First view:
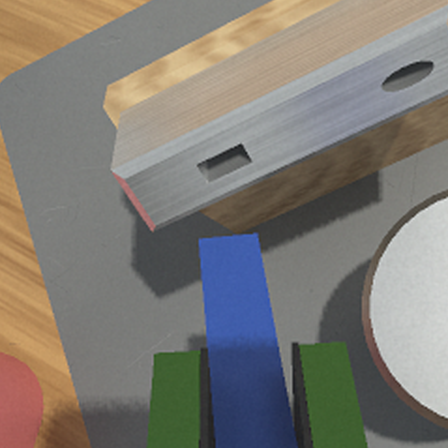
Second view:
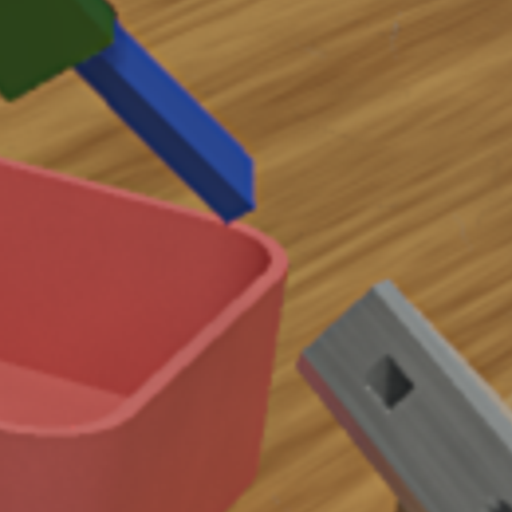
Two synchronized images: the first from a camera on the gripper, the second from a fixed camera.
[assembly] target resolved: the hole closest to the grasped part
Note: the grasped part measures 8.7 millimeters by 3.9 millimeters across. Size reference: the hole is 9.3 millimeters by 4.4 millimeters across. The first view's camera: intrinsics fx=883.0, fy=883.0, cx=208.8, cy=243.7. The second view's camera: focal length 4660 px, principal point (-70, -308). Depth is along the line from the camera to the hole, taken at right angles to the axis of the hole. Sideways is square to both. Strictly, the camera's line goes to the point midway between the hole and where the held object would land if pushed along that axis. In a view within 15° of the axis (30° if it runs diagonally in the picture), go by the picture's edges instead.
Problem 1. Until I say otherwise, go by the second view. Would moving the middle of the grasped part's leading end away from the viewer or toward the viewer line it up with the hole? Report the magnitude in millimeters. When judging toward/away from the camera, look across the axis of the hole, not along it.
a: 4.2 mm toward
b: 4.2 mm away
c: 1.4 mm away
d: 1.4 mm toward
c

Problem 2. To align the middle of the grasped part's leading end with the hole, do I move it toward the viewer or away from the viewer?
away

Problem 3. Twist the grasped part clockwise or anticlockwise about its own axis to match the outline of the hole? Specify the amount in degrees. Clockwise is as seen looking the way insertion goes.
24° anticlockwise

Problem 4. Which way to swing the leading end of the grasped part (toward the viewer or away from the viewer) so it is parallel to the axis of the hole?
toward

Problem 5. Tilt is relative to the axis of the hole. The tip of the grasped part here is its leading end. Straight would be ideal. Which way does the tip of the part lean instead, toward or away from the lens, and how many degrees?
Away from the lens, 2°

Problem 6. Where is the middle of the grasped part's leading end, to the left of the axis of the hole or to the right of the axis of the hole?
right

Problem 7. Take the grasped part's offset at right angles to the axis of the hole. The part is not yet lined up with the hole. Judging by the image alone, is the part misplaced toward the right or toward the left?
Toward the right
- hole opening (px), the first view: (224, 163)
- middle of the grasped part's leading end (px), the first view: (228, 247)
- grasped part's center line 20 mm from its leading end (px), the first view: (240, 330)
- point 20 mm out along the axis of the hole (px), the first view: (227, 221)
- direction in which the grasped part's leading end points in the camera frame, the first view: [-0.05, -0.54, 0.84]
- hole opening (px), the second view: (387, 382)
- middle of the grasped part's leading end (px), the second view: (240, 192)
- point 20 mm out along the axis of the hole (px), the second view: (283, 274)
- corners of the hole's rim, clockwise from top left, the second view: (359, 378), (387, 352), (415, 386), (387, 413)
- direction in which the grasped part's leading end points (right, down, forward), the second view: [0.63, 0.65, 0.42]
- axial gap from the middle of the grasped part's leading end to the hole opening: 32.4 mm
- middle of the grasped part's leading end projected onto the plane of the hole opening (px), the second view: (410, 370)
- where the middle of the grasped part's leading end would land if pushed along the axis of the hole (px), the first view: (223, 147)

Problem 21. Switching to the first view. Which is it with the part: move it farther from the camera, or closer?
Move it farther from the camera, 3.2 mm.

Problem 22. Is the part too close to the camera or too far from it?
Too close

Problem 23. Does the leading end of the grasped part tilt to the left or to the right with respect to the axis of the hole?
left
